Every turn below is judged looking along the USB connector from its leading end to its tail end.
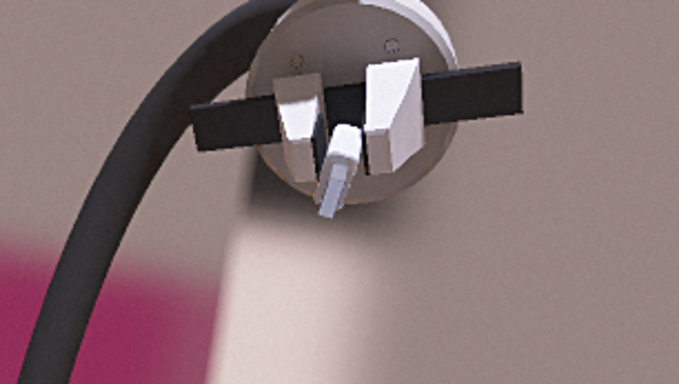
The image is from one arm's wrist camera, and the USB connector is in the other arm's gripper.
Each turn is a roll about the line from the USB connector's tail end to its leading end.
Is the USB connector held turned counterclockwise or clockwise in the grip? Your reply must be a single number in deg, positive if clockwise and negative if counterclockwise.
24.2
